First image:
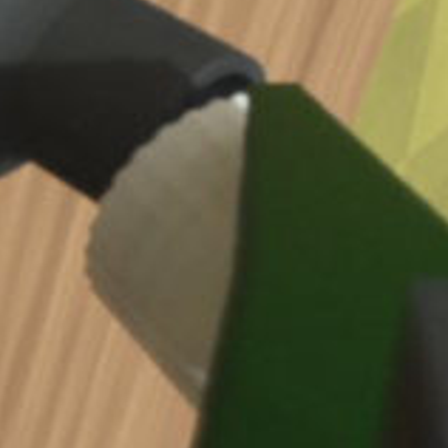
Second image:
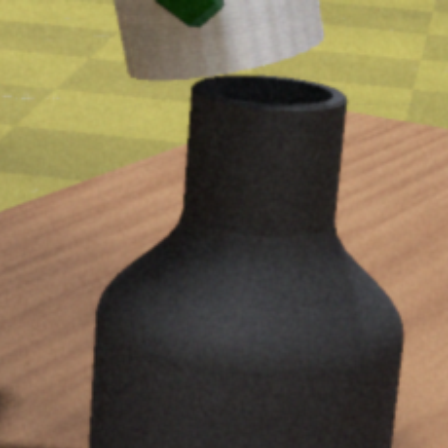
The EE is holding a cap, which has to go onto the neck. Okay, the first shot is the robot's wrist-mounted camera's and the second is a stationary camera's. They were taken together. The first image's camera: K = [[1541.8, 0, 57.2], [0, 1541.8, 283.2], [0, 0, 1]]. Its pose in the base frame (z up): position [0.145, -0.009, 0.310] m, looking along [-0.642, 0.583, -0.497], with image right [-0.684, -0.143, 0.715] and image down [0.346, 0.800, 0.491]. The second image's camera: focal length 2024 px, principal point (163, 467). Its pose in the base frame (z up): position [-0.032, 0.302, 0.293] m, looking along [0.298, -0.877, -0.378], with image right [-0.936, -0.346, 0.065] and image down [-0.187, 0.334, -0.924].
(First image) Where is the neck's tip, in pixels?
(204, 150)
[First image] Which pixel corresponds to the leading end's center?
(197, 208)
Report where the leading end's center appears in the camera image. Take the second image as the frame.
(225, 54)
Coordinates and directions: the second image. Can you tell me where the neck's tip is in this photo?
(269, 90)
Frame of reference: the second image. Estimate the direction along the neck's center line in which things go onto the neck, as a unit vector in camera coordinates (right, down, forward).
[-0.06, 0.92, 0.38]
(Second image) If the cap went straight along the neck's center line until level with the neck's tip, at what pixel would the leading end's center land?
(223, 87)
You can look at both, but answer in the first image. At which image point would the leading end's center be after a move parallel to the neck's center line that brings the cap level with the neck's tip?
(164, 187)
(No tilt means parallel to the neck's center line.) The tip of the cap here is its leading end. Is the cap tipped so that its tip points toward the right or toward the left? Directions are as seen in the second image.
Its tip points toward the right.
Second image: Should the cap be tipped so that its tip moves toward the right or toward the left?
Its tip should move toward the left.
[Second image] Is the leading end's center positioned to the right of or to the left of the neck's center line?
Left
